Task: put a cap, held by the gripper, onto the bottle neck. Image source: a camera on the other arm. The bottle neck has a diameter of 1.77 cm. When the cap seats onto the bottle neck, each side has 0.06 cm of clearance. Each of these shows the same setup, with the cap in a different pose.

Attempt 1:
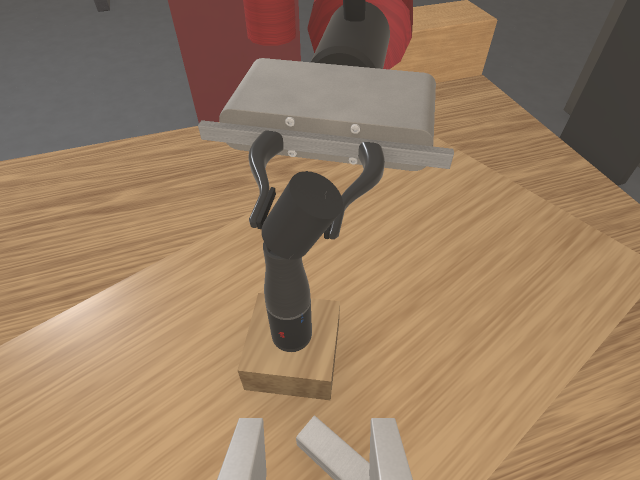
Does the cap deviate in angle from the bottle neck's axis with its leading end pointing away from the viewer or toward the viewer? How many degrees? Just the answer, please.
Away, 9°
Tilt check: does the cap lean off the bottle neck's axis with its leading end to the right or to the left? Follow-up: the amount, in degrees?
Left, 26°
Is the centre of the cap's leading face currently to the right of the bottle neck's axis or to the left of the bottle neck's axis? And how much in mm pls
Right, 2.2 mm
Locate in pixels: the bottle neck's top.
(281, 244)
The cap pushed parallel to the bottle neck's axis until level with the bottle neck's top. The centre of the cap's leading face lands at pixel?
(287, 247)
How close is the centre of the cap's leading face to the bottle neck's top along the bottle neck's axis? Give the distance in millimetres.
7.3 mm

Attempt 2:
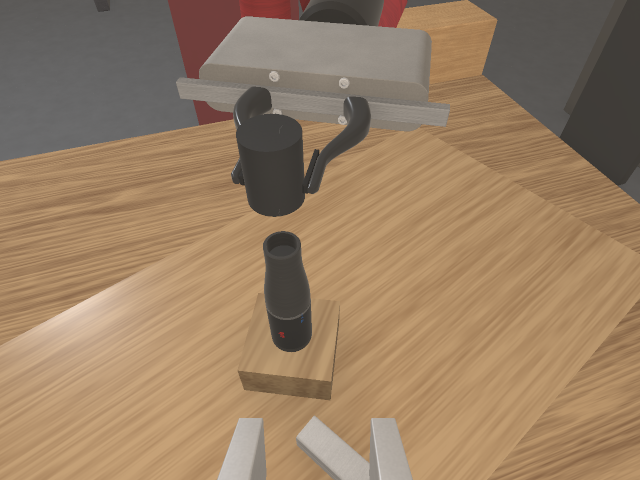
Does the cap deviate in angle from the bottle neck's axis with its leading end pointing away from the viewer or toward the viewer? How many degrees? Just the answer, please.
0°
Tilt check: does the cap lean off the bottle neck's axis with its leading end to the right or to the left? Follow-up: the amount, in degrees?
0°
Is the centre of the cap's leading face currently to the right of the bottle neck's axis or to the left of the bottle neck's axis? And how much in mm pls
0.0 mm
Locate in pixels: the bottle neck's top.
(281, 244)
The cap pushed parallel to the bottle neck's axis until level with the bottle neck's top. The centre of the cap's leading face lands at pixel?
(281, 244)
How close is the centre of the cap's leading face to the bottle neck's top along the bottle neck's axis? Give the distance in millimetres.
29.5 mm

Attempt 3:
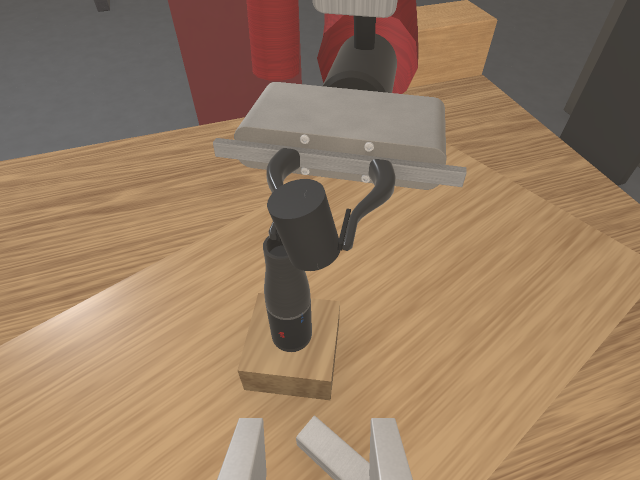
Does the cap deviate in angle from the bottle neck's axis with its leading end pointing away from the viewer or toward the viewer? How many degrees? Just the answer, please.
Toward, 4°
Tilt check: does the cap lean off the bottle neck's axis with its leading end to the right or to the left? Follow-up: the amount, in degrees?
Right, 13°
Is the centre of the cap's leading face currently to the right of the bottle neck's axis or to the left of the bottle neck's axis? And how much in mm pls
Right, 14.7 mm
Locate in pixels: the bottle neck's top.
(281, 244)
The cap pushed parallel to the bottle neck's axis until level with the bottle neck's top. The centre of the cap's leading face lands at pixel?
(315, 257)
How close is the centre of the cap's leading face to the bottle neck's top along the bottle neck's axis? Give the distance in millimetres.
4.4 mm

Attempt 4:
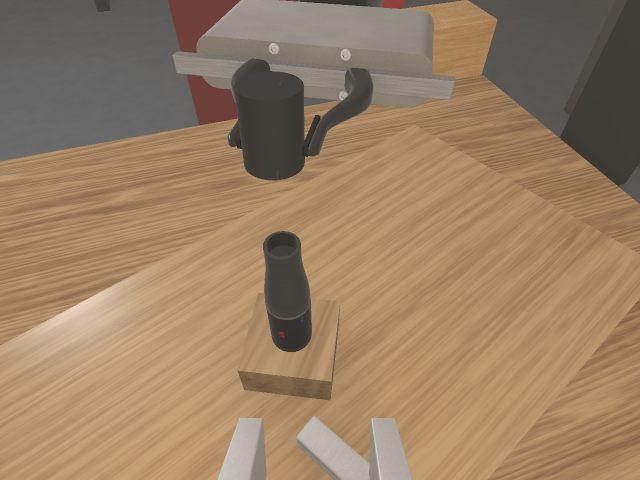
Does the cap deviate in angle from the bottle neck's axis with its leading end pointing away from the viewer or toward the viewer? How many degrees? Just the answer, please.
Toward, 5°
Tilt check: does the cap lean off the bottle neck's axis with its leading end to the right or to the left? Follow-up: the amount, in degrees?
Left, 2°
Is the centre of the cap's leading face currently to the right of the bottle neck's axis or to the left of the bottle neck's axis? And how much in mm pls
Right, 0.7 mm
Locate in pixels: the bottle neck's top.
(281, 244)
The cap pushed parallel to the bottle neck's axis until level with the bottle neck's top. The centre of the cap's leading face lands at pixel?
(282, 238)
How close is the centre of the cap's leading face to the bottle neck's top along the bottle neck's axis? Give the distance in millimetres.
44.0 mm

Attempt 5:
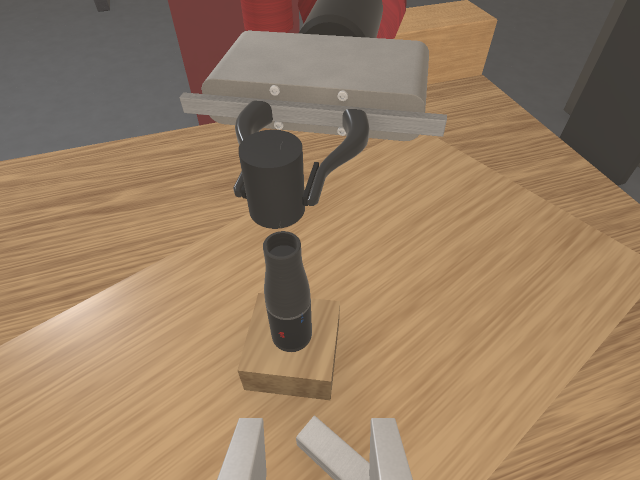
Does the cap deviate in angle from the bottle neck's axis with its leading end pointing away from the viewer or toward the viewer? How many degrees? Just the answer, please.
0°
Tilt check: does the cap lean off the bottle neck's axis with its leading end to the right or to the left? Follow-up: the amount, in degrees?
0°
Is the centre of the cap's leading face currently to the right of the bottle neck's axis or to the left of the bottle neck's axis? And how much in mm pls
Left, 0.2 mm
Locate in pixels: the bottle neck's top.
(281, 244)
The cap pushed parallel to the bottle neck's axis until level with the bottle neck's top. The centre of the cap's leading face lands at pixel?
(281, 244)
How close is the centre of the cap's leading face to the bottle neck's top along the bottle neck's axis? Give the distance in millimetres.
22.6 mm

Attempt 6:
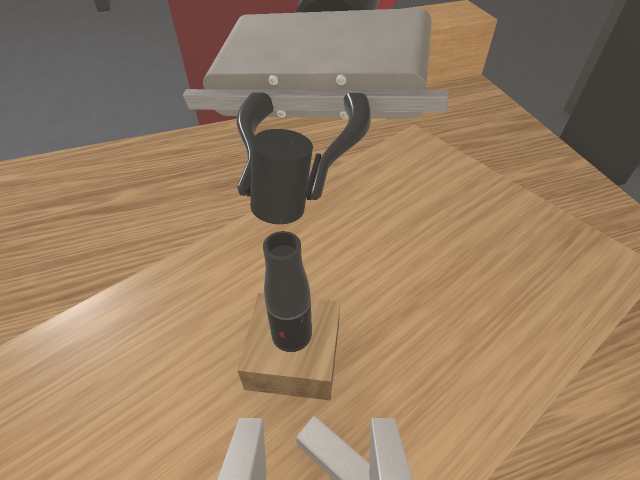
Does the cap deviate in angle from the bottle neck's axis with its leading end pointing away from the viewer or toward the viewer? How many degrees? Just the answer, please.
Toward, 5°
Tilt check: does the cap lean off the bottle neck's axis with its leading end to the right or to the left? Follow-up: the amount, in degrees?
Left, 9°
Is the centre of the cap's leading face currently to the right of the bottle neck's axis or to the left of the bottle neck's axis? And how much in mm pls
0.0 mm
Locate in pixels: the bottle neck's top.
(281, 244)
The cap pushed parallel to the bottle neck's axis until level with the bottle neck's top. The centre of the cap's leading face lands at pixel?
(280, 237)
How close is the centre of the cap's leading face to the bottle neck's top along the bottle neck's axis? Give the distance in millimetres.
19.5 mm
